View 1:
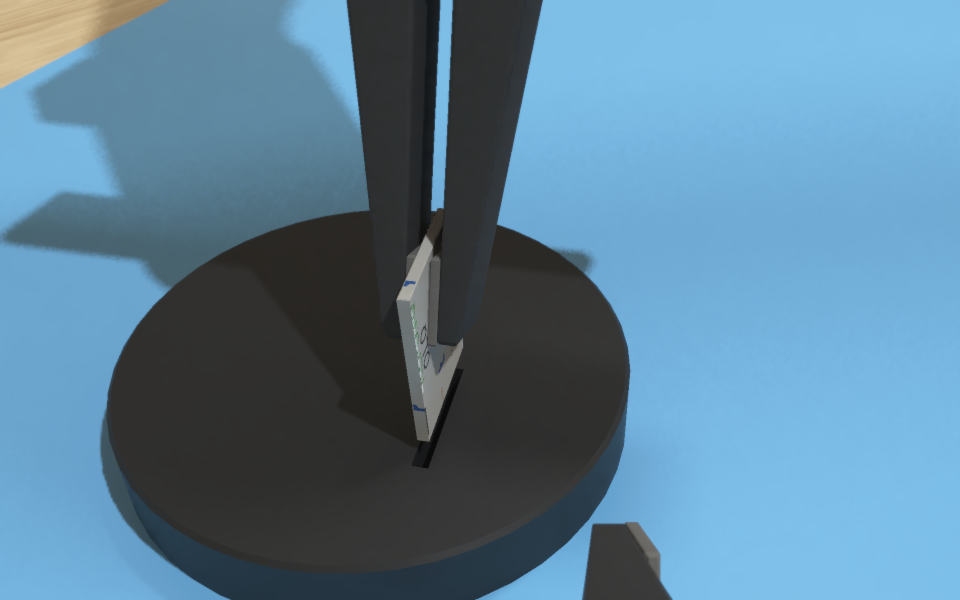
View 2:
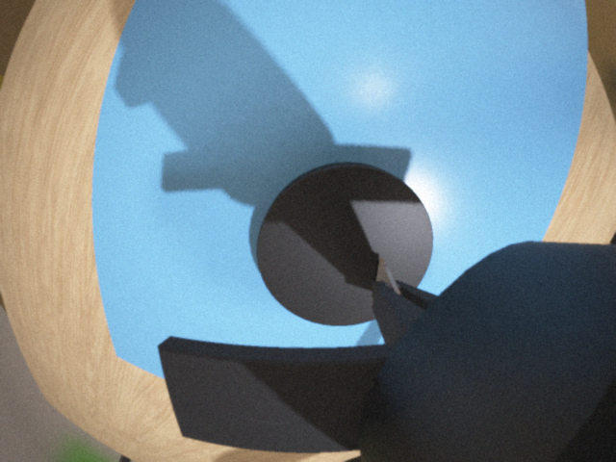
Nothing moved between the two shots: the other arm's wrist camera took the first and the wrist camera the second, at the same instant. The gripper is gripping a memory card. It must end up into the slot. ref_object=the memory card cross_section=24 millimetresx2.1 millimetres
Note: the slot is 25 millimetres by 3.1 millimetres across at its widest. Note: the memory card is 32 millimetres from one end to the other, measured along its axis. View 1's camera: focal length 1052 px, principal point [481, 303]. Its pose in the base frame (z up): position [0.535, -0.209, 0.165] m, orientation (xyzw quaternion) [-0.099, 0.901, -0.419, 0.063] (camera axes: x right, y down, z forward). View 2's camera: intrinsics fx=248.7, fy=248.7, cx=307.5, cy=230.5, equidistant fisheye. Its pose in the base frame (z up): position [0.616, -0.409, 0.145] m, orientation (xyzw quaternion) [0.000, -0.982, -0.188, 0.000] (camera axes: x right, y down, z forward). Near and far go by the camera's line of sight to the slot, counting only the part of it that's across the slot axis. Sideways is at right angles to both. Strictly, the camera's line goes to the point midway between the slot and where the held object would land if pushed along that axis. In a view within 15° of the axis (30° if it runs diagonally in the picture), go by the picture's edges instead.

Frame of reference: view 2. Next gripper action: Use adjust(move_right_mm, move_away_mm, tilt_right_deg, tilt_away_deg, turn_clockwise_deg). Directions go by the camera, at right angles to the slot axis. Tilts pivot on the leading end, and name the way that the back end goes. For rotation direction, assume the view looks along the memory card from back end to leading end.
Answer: adjust(-1.3, 2.8, 2, 0, 0)
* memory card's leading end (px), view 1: [441, 392]
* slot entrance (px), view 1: [438, 415]
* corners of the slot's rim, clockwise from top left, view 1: [448, 366], [463, 369], [428, 468], [411, 465]
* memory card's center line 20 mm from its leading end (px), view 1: [431, 307]
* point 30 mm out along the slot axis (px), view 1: [428, 284]
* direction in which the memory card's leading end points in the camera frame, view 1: [0.06, 0.76, 0.65]
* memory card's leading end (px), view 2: [378, 276]
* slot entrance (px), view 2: [377, 278]
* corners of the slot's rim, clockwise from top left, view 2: [377, 259], [382, 259], [376, 296], [371, 296]
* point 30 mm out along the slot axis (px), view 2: [391, 313]
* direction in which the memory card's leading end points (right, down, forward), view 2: [0.03, -0.39, 0.92]
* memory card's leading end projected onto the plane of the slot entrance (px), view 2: [377, 274]
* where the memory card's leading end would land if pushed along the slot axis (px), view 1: [442, 402]
